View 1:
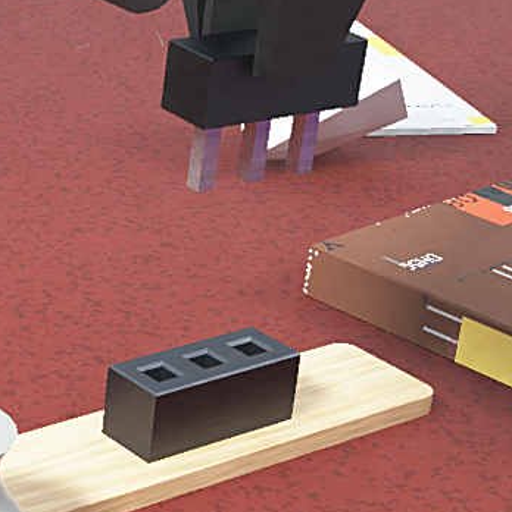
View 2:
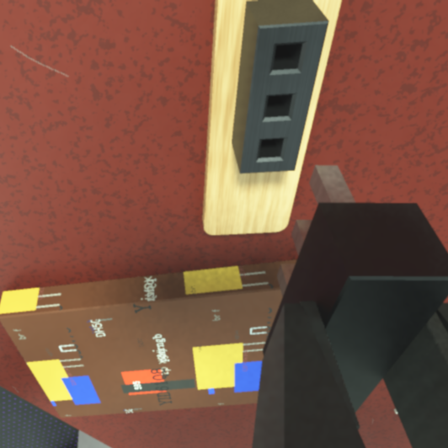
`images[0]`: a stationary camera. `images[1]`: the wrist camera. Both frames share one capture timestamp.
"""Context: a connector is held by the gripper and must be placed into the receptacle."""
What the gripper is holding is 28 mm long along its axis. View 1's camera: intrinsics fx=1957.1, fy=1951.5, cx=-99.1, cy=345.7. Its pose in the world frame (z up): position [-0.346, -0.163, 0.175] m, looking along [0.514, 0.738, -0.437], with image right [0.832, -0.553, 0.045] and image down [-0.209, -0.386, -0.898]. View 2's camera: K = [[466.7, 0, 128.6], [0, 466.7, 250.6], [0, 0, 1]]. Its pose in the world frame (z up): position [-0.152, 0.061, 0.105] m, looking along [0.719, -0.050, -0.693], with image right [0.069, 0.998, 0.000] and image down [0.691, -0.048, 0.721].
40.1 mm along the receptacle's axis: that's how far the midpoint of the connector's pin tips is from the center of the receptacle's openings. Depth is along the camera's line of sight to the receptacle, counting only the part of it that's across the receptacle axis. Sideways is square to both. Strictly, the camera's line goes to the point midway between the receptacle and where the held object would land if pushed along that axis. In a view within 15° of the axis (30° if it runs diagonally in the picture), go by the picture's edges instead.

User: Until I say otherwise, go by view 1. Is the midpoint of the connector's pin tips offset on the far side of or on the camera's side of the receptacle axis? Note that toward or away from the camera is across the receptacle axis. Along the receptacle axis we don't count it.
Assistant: Camera's side
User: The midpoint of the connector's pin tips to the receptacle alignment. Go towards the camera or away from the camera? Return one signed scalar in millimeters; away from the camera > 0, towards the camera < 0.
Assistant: 2.0
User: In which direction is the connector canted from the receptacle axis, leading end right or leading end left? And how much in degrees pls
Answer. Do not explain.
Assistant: 1° left
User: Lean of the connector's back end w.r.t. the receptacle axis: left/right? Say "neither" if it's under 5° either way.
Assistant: neither
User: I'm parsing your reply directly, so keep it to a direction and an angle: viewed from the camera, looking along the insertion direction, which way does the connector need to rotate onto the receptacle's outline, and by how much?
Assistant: counterclockwise 4°
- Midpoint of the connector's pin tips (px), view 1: [249, 178]
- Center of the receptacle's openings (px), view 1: [206, 358]
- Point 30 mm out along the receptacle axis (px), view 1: [223, 221]
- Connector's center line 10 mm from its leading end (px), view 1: [256, 129]
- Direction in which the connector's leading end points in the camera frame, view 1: [-0.06, 0.89, 0.44]
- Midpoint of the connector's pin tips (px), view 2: [303, 226]
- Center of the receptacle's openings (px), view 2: [279, 107]
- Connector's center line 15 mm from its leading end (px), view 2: [326, 290]
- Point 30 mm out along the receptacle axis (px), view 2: [313, 185]
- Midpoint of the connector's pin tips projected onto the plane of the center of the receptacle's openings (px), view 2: [260, 114]
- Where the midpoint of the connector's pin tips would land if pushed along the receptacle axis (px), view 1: [225, 365]
